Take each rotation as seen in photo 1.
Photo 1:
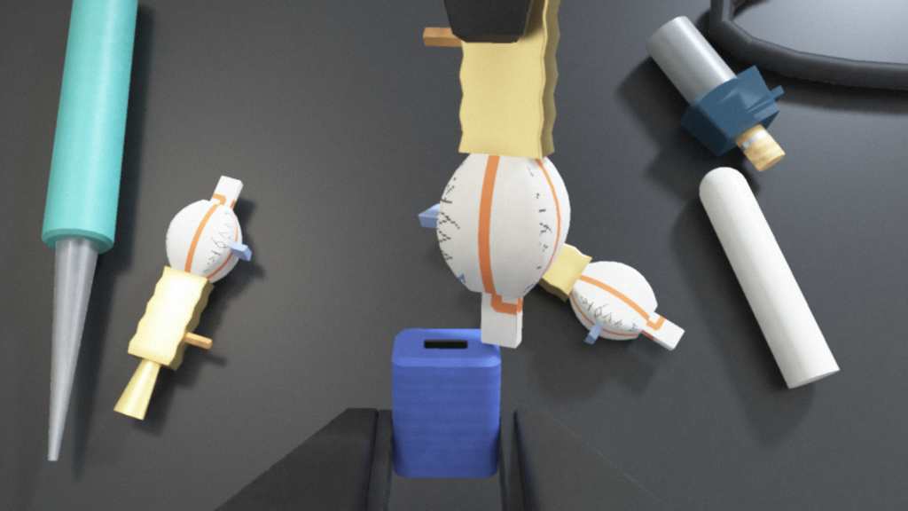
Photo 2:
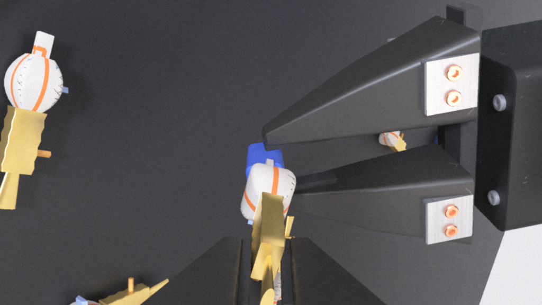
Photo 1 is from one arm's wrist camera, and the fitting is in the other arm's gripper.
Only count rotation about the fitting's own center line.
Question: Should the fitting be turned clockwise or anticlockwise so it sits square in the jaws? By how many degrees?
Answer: Anticlockwise, 14°
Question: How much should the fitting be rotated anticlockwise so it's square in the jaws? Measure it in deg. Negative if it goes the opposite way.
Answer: 14
